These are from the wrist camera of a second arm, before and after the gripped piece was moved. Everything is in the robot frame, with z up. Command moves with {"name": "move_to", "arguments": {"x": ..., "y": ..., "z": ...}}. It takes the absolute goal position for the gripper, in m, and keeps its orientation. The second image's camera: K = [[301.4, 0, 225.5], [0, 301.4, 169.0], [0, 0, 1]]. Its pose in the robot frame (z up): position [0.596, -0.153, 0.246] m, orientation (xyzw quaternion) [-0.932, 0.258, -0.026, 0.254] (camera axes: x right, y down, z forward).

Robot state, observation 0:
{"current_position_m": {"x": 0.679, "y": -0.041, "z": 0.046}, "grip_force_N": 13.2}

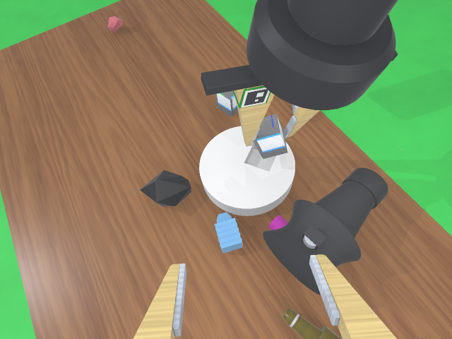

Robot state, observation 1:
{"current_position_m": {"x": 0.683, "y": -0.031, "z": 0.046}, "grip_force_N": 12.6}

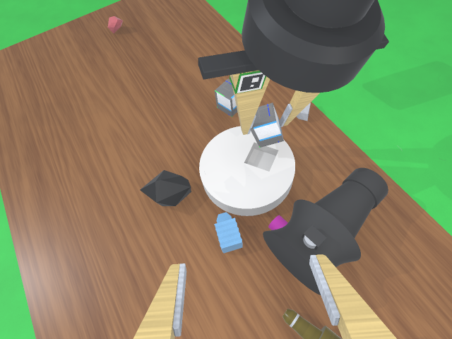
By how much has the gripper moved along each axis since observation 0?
{"x": 0.004, "y": 0.010, "z": 0.000}
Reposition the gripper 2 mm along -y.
{"name": "move_to", "arguments": {"x": 0.683, "y": -0.033, "z": 0.046}}
